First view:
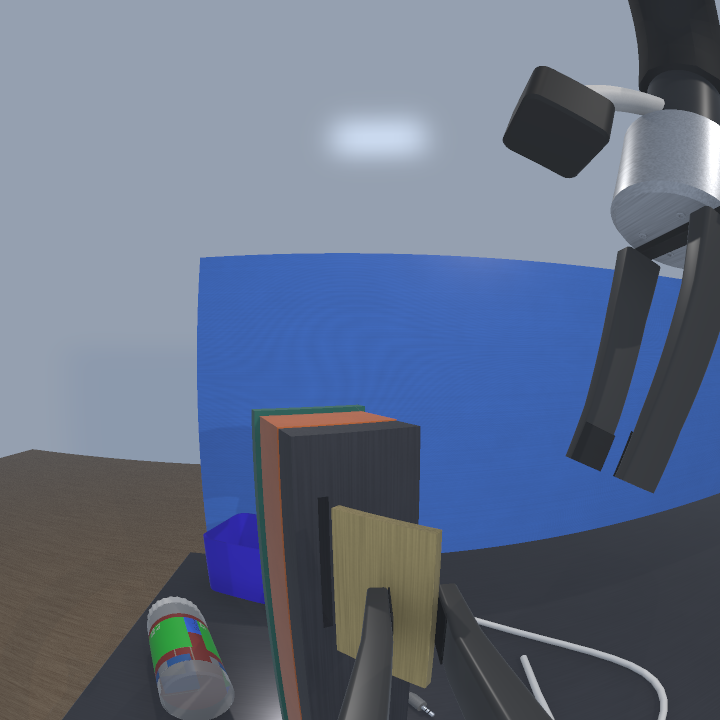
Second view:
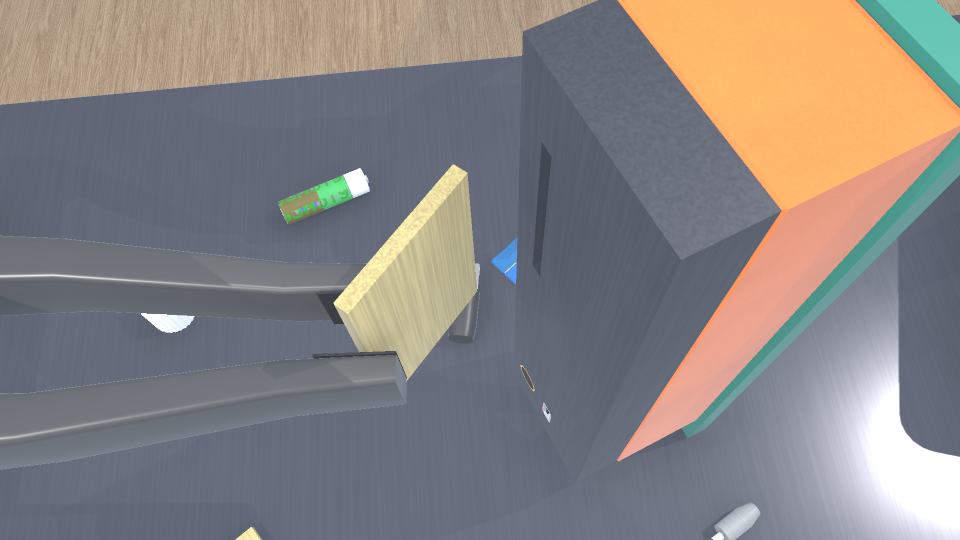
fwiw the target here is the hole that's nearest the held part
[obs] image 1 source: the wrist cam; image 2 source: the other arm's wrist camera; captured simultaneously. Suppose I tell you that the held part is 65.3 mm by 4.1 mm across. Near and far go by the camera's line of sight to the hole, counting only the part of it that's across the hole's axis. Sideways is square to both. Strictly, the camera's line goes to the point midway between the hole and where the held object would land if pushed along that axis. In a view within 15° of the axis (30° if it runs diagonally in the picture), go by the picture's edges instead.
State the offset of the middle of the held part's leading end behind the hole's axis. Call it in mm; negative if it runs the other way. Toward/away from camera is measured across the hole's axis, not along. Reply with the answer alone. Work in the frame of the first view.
-4

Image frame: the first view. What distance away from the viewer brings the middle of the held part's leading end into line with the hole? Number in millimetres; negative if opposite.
4

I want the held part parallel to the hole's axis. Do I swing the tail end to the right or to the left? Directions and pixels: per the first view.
left
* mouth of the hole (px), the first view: (325, 567)
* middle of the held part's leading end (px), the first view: (337, 584)
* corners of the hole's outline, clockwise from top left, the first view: (317, 497), (328, 496), (333, 625), (323, 628)
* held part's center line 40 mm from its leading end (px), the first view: (430, 617)
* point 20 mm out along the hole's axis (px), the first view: (343, 589)
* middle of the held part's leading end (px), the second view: (467, 236)
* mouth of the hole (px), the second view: (540, 218)
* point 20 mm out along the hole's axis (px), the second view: (474, 249)
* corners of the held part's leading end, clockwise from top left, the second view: (453, 163), (468, 172), (477, 290), (466, 283)
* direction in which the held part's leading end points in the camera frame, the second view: [0.59, -0.74, 0.33]
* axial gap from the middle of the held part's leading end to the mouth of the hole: 20 mm
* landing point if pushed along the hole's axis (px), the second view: (536, 204)
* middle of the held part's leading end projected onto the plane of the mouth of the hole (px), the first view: (319, 561)
